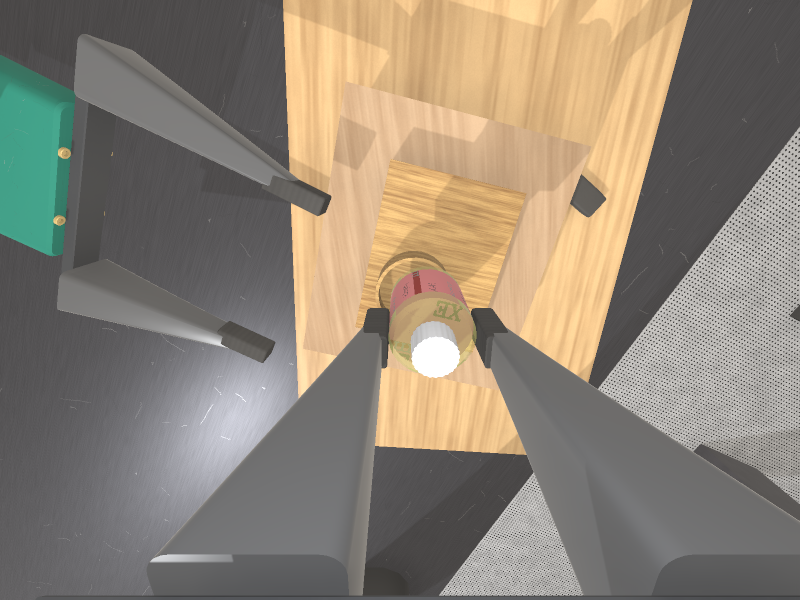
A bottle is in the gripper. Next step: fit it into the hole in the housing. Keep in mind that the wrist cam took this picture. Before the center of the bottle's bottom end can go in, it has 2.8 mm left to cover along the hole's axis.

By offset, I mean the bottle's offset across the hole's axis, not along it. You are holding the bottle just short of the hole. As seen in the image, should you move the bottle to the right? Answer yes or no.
No
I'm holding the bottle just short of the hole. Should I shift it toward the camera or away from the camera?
I should shift it toward the camera.
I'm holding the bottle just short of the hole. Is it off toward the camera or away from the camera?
It's off away from the camera.
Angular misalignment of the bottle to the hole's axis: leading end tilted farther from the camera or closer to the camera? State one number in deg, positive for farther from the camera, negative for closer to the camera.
-5
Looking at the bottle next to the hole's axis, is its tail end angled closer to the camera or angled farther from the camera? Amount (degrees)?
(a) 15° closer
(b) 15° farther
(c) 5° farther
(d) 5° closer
c
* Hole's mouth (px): [414, 295]
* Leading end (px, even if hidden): [425, 298]
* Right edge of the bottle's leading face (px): [456, 294]
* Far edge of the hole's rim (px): [418, 328]
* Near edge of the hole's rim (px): [409, 261]
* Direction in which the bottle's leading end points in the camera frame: [0.00, -0.40, 0.91]
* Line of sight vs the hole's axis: 19°
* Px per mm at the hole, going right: 2.0
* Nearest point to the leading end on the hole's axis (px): [414, 297]
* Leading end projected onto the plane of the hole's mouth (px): [425, 296]
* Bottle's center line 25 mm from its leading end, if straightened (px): [429, 317]
